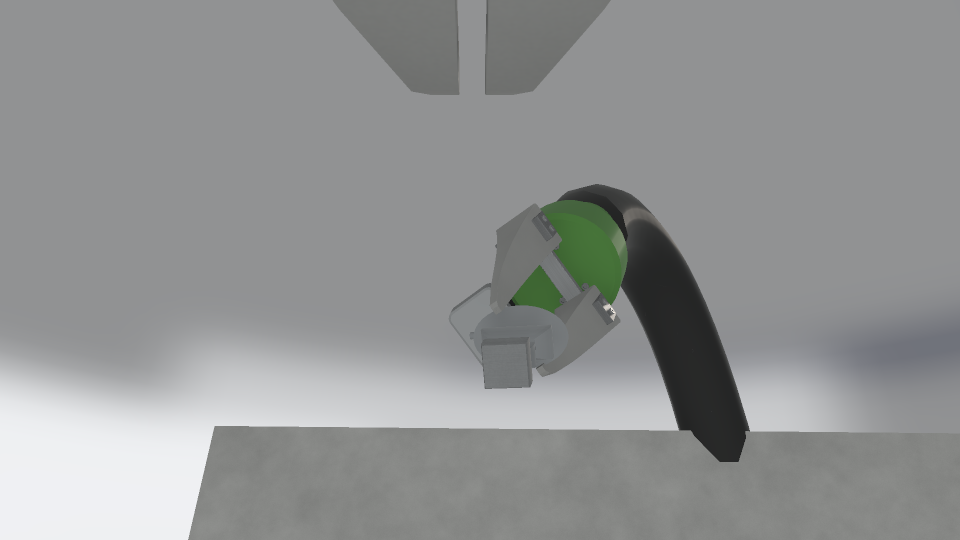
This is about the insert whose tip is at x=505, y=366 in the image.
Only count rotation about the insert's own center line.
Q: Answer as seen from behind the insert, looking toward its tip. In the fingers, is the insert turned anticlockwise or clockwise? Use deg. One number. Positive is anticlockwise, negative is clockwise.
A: +31

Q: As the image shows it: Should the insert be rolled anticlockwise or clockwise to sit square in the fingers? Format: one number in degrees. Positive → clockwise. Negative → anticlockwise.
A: -31

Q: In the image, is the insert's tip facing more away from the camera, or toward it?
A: toward

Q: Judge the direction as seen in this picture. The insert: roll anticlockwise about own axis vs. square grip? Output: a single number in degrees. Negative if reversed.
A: -31
